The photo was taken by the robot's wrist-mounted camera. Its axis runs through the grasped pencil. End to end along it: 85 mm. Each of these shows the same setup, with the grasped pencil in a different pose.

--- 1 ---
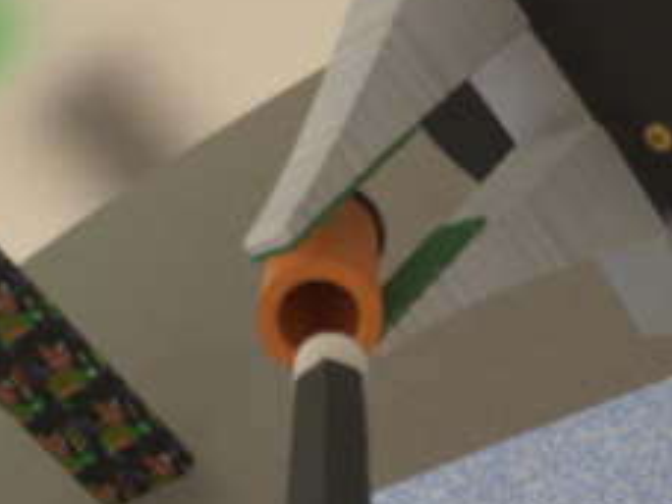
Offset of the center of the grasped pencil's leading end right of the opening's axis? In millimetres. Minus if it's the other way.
+1.9

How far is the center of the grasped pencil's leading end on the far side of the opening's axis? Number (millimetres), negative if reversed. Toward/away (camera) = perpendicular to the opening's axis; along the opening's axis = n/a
+2.6

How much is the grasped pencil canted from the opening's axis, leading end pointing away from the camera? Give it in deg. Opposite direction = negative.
0

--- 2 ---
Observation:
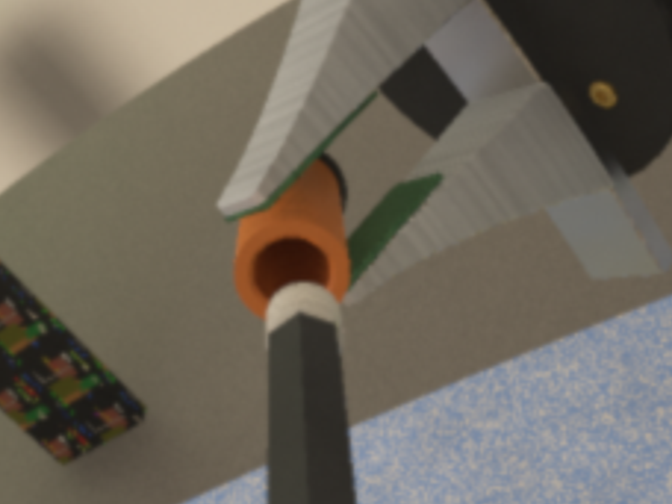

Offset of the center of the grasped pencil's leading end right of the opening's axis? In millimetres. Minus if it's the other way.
+1.4

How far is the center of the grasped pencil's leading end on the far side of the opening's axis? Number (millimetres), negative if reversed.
-3.3

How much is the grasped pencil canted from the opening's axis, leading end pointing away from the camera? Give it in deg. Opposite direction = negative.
-2

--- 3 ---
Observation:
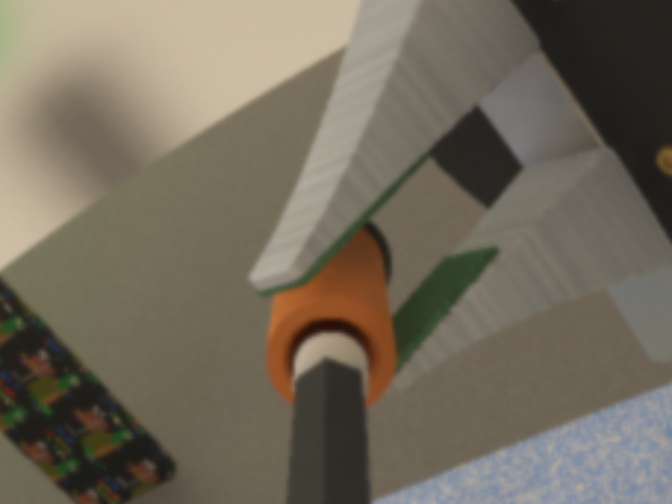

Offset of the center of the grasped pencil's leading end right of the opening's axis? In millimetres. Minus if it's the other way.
0.0

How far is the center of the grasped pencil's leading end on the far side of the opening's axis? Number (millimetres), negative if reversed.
0.0

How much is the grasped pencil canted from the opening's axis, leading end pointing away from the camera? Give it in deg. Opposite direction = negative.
0

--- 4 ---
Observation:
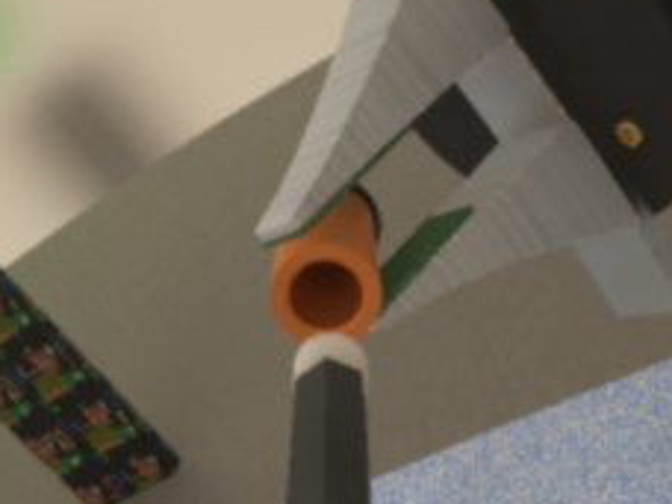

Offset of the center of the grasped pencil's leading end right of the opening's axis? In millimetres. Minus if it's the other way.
+0.9

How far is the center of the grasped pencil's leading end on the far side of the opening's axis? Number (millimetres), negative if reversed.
-0.1

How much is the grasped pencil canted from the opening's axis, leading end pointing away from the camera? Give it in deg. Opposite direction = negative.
0

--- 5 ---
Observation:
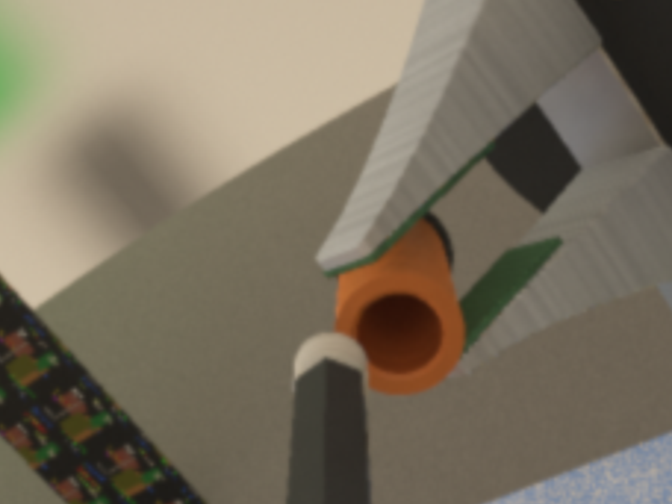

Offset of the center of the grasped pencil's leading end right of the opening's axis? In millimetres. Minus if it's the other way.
-8.5

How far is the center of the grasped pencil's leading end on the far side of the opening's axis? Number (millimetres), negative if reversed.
+3.1

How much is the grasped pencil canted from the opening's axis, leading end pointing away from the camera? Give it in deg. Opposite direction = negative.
-3

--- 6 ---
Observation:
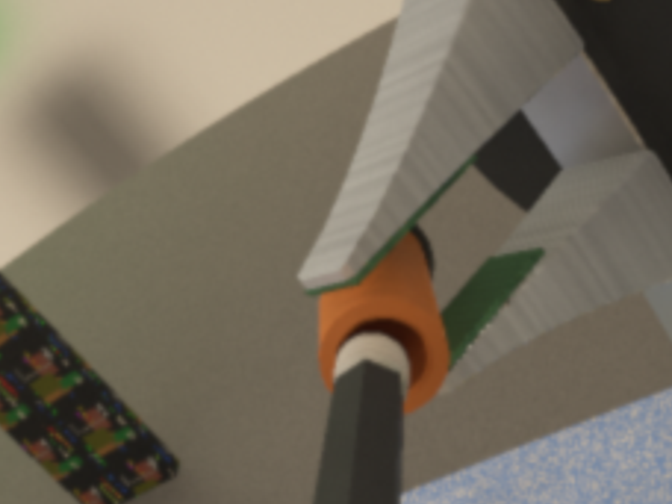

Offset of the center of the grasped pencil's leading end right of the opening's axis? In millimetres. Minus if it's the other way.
-1.5

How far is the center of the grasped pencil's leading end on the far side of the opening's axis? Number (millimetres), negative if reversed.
+0.2

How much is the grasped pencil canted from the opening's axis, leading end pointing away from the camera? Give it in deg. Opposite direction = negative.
+1

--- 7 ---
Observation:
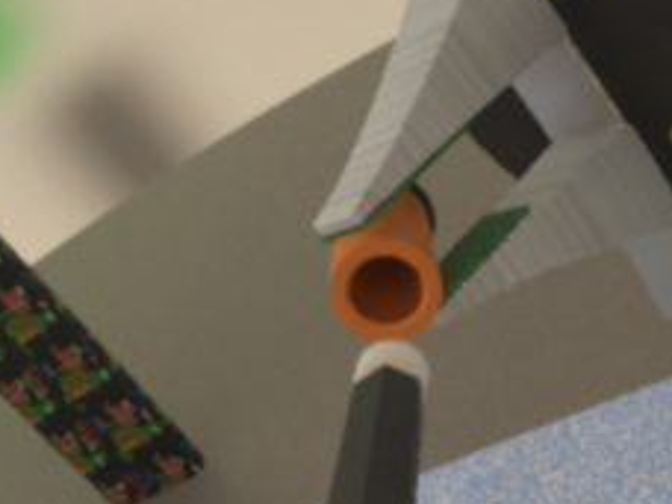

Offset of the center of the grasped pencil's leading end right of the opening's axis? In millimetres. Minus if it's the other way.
+0.3

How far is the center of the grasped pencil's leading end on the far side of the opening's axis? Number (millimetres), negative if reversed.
+1.6

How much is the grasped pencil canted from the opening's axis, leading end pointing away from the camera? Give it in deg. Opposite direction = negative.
+1

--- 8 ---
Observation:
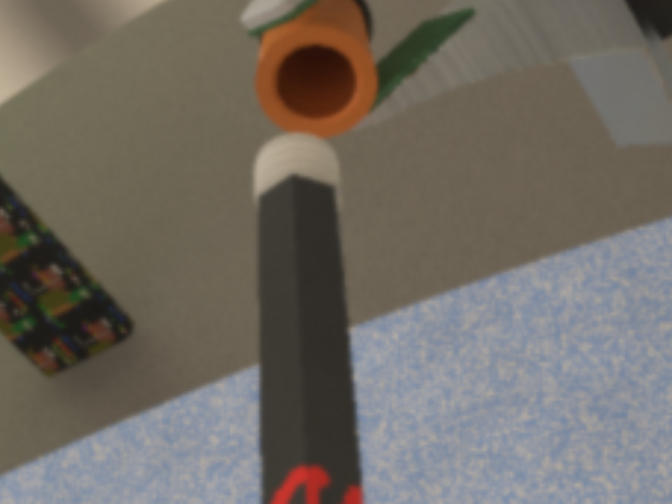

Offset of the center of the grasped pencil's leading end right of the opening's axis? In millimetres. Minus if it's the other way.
-2.3

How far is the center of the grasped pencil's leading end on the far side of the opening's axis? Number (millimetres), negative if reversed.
+0.9

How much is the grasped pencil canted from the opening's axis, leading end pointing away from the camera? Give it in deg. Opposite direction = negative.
-15
